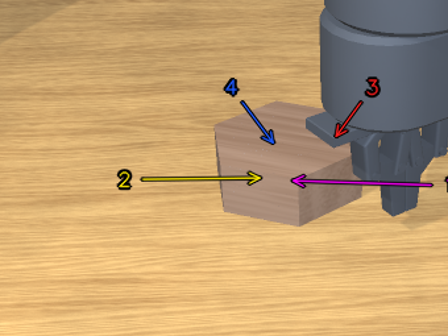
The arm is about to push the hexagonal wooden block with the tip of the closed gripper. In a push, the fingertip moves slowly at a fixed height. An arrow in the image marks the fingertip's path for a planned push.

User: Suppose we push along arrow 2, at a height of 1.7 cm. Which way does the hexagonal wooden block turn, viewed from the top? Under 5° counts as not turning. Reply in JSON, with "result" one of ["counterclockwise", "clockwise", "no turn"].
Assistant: {"result": "counterclockwise"}
